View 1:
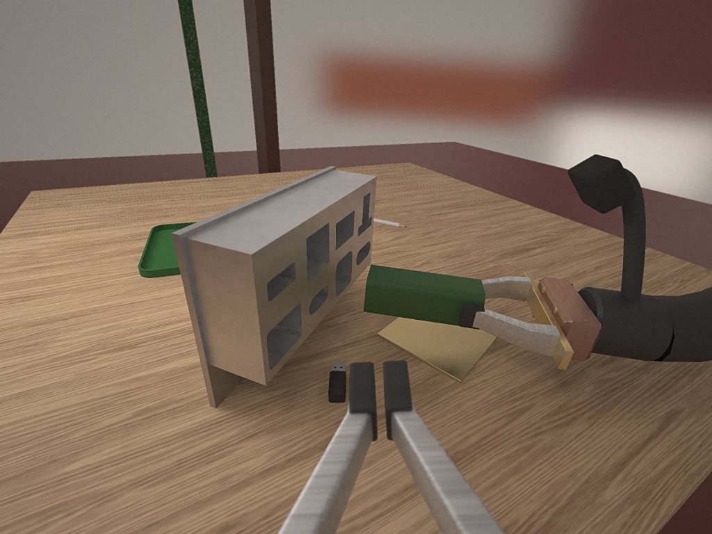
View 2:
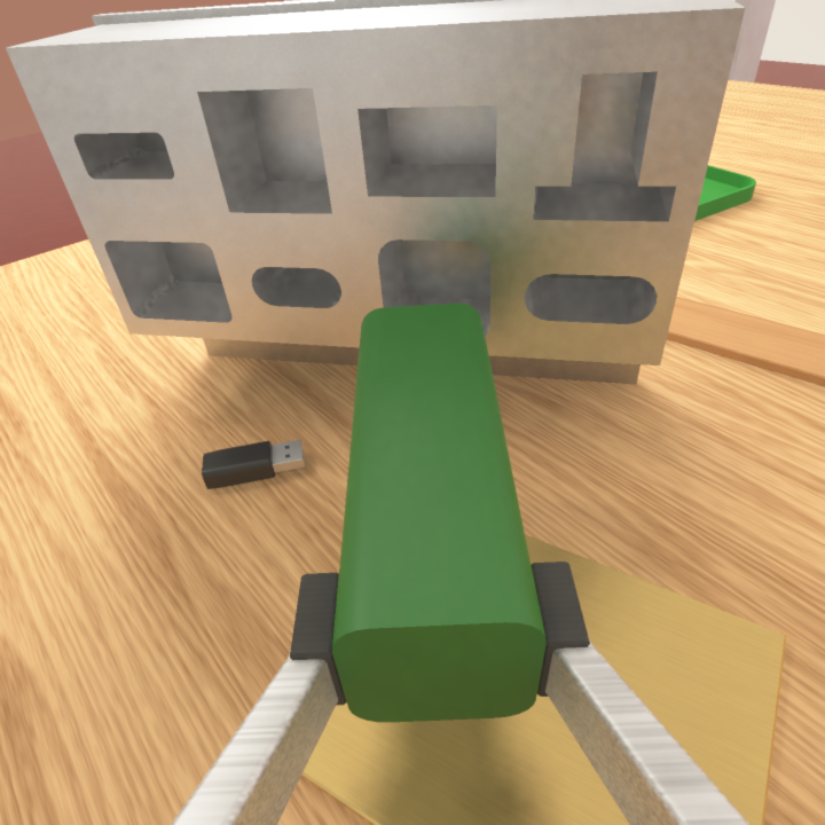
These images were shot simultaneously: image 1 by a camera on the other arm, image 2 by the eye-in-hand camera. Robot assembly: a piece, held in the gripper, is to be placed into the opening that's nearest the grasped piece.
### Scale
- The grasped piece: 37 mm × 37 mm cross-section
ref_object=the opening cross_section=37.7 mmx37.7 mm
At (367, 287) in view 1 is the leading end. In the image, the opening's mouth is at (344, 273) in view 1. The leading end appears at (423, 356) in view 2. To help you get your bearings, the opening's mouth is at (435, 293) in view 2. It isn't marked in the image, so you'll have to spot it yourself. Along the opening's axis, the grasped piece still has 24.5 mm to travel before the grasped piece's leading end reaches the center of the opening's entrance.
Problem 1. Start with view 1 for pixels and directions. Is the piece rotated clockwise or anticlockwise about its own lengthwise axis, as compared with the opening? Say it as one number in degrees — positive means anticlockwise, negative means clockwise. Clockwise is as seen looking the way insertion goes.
-1
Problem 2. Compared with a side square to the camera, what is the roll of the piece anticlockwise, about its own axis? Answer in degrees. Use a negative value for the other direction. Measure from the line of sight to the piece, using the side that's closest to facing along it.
31
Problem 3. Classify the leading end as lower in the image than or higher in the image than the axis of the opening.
Lower
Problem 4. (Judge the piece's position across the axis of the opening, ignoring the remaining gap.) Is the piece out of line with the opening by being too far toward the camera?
No
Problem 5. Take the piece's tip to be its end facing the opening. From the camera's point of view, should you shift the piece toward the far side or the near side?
The near side
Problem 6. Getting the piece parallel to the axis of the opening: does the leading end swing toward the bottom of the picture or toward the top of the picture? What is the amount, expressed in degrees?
Up, 6 degrees
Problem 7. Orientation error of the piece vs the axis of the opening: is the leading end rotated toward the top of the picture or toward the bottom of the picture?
Down
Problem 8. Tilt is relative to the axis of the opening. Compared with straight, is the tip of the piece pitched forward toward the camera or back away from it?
The tip is pitched forward toward the camera.
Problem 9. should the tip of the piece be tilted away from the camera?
yes
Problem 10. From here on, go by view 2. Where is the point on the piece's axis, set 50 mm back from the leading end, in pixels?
(429, 470)
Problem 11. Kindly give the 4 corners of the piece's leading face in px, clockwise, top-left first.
(358, 308), (482, 301), (480, 398), (370, 404)
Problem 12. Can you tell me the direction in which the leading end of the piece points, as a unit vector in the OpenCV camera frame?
[-0.02, -0.65, 0.76]
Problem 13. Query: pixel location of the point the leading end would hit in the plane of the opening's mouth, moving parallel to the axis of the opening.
(436, 316)
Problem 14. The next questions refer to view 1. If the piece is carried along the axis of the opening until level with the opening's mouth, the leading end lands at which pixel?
(343, 281)
